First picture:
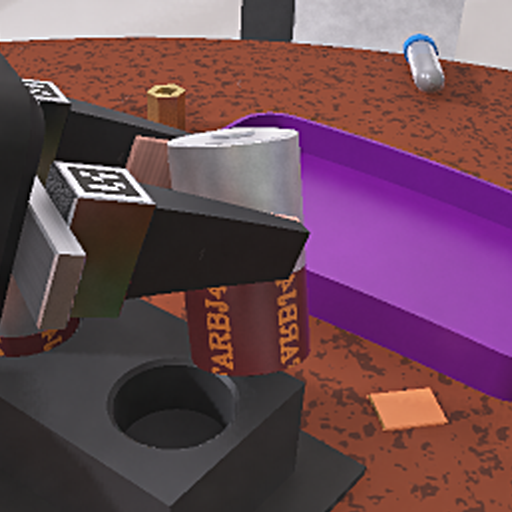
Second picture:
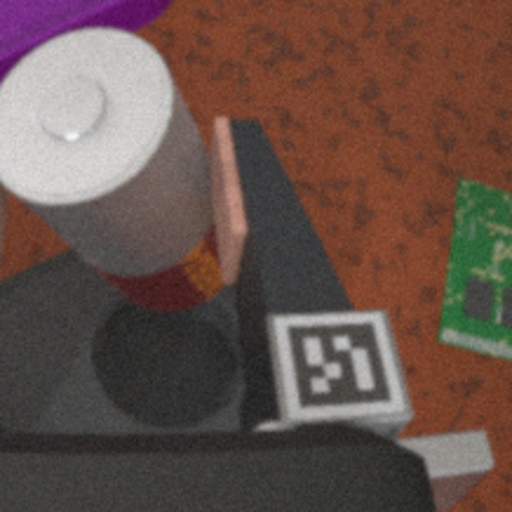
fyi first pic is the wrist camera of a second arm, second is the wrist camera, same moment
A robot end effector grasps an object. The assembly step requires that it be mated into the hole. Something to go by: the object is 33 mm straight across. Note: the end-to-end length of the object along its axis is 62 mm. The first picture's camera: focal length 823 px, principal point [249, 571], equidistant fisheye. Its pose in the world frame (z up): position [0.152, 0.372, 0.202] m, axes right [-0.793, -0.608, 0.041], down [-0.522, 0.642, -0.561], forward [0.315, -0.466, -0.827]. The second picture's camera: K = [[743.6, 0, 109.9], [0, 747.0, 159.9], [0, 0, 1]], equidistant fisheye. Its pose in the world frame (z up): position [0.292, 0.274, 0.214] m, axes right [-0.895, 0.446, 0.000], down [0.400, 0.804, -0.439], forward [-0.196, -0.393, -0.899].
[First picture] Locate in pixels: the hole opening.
[173, 401]

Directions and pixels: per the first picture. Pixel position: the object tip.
[250, 353]

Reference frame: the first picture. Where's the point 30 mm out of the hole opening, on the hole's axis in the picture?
[170, 316]

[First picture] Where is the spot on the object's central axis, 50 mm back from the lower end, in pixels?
[236, 176]

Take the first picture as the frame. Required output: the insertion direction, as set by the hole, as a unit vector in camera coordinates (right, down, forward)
[-0.04, 0.56, 0.83]

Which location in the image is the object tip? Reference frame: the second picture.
[173, 243]

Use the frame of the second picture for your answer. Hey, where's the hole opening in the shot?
[170, 350]

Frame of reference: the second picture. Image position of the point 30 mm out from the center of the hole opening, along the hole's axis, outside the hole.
[182, 320]

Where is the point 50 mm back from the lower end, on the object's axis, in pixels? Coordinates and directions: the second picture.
[97, 141]

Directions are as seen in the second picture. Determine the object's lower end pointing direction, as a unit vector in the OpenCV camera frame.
[0.34, 0.45, 0.83]

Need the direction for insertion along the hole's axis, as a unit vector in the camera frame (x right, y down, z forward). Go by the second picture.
[0.00, 0.44, 0.90]

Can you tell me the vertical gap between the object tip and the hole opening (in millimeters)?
9.9 mm

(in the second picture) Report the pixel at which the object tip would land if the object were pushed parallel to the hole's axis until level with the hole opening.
[170, 256]

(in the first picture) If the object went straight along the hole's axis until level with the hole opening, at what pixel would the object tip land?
[249, 379]

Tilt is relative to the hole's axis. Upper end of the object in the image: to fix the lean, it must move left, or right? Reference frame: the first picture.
right

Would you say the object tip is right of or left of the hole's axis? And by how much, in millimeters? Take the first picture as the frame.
Right, 21.3 mm

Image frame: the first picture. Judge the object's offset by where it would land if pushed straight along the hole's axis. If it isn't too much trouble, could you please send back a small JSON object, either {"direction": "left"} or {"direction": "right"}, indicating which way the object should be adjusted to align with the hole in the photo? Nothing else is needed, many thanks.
{"direction": "left"}

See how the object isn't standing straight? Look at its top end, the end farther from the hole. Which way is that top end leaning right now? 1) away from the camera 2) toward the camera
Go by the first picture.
1

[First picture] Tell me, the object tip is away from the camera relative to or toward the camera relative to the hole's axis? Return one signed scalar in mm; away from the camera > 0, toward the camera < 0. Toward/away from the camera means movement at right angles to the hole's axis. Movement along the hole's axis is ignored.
9.3

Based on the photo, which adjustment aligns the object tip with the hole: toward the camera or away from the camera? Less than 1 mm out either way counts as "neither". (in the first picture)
Toward

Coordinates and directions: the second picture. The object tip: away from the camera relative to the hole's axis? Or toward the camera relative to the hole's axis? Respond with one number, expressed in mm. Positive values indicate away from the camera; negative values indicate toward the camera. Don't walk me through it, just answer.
22.3

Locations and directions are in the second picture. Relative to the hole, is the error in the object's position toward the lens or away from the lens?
Away from the lens
